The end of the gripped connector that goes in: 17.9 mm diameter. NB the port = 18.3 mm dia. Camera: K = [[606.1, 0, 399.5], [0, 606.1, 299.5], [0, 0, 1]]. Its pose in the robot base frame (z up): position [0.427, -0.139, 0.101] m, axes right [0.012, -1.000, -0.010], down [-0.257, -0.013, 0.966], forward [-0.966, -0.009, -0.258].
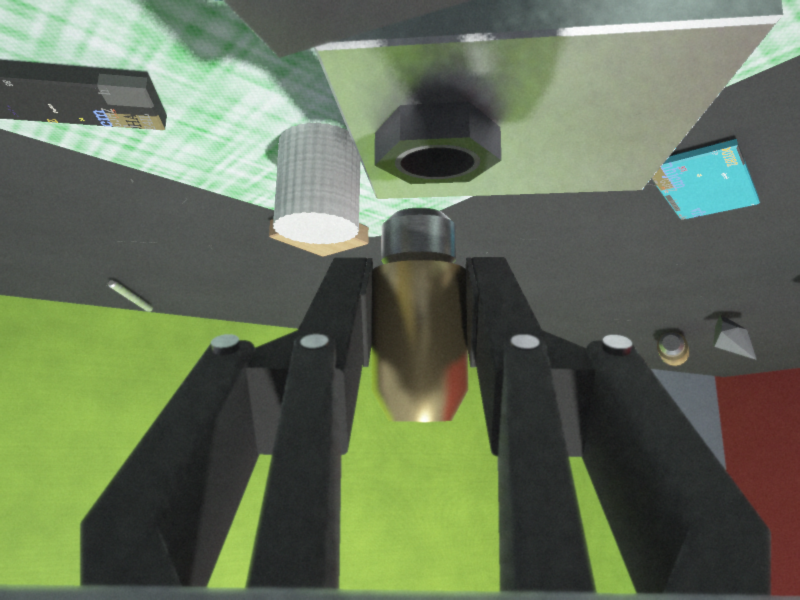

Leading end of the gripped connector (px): (418, 215)
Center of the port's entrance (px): (437, 163)
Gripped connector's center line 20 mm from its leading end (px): (419, 296)
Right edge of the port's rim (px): (474, 162)
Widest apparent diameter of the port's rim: 74 px
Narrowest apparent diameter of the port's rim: 30 px
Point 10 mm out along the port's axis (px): (437, 201)
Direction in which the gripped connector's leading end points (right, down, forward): [0.00, -0.98, 0.18]
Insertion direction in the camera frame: [0.00, -0.98, 0.18]
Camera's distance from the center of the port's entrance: 15.4 cm
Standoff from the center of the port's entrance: 13.5 mm
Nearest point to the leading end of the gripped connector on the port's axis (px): (437, 215)
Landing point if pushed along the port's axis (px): (418, 163)
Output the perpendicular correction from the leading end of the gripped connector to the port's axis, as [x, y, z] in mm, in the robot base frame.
[0.6, -4.8, 0.0]
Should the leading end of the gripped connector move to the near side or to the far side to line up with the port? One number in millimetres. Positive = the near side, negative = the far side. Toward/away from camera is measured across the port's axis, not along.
0.3
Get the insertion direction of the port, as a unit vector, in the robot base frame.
[0.08, 0.01, -1.00]
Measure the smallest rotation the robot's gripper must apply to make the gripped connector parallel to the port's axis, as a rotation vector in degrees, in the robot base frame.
[0, 0, 0]
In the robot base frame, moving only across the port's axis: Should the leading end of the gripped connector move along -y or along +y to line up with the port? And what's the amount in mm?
4.8 mm -y
